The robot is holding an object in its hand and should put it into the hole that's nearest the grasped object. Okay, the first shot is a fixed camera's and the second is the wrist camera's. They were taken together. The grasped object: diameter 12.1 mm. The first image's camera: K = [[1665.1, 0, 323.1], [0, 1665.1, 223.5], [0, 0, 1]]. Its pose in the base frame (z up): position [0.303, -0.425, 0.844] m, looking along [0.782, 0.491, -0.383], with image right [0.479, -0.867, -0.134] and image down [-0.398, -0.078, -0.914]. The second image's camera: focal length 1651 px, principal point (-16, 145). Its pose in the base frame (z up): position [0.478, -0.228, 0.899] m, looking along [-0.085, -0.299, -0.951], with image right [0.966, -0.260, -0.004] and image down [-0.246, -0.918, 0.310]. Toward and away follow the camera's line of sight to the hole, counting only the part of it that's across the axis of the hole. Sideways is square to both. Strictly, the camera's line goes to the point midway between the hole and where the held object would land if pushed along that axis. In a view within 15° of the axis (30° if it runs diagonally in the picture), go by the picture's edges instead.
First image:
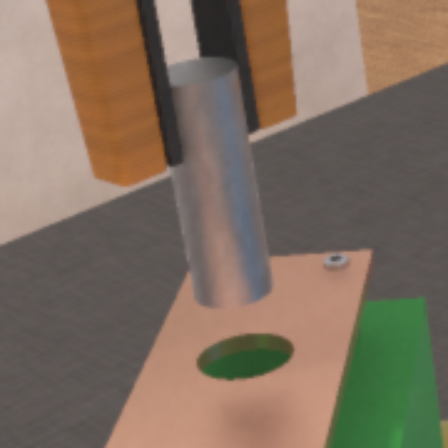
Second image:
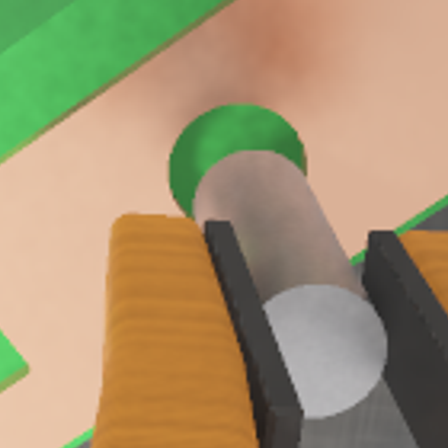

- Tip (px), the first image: (233, 290)
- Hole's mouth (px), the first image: (245, 356)
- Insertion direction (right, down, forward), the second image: [0.00, -0.31, 0.95]
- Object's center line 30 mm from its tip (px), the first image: (200, 103)
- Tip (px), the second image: (252, 205)

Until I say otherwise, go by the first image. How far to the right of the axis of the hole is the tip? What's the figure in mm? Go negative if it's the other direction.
0
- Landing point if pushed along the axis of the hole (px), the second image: (237, 170)
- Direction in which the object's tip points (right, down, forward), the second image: [0.01, -0.31, 0.95]
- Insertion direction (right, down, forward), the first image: [0.13, 0.91, 0.38]
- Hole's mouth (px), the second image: (237, 170)
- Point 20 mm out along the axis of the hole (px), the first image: (224, 237)
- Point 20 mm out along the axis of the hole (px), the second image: (266, 237)
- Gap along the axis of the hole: 11 mm
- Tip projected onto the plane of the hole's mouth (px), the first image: (245, 356)

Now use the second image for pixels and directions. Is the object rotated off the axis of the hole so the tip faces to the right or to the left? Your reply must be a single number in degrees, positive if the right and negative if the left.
0
